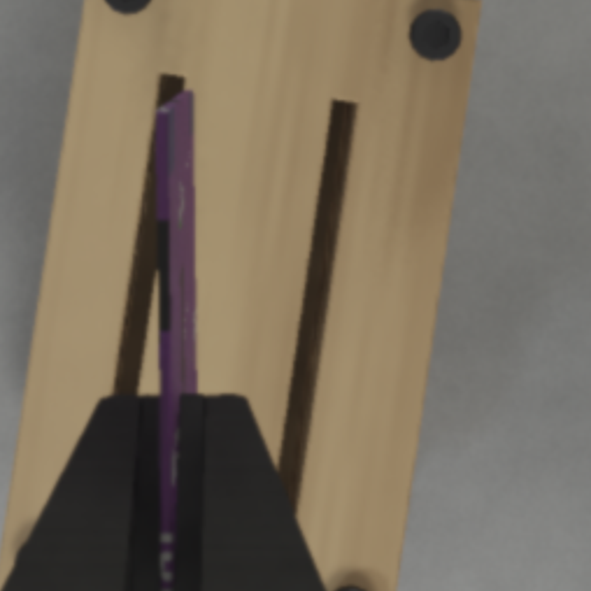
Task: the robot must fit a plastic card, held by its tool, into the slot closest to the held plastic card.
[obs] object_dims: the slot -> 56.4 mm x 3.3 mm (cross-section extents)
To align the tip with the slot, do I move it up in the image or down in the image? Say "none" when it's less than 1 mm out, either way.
none

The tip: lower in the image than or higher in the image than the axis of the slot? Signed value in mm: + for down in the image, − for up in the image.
1

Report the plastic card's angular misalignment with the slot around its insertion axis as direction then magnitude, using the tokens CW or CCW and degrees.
CCW 9

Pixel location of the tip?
(192, 321)

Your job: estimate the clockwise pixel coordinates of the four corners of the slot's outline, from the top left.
(160, 72), (185, 76), (120, 511), (94, 507)

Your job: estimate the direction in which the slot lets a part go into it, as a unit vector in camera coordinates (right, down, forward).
[0.02, 0.04, 1.00]

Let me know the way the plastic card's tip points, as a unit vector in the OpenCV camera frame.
[0.02, 0.04, 1.00]

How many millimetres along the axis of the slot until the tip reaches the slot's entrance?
Unclear from nearly end-on: roughly 13 to 39 mm. A look from the side would help.

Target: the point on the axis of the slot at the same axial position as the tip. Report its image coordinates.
(130, 315)

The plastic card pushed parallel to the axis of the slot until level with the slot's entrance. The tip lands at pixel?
(196, 296)

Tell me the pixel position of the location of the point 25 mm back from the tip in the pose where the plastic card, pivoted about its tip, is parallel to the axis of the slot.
(187, 354)
